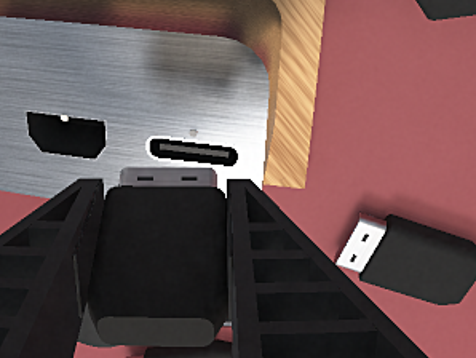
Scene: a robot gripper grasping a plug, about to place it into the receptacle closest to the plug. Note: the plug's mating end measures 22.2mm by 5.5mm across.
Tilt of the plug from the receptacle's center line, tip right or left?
Left
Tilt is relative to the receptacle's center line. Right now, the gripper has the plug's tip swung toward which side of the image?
Left
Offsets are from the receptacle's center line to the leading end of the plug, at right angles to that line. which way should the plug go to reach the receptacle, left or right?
right
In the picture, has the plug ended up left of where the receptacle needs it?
Yes
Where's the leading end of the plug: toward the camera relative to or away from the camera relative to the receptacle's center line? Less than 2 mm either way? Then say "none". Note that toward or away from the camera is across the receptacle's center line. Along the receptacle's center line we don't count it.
Toward
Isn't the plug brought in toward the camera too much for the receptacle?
Yes
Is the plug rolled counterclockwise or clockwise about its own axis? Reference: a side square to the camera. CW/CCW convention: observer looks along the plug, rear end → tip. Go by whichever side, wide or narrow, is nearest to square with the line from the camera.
Counterclockwise
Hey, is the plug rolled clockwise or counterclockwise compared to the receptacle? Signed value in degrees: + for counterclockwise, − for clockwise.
+2
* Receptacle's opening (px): (193,152)
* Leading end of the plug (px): (168,175)
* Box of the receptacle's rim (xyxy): [149, 138, 237, 166]
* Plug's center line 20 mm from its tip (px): (163,233)
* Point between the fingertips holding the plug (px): (165,206)
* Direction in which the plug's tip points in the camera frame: [0.00, -0.51, 0.86]
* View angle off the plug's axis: 38 degrees
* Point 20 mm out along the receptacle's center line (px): (176,199)
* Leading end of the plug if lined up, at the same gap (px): (179,191)
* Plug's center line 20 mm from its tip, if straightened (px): (147,230)
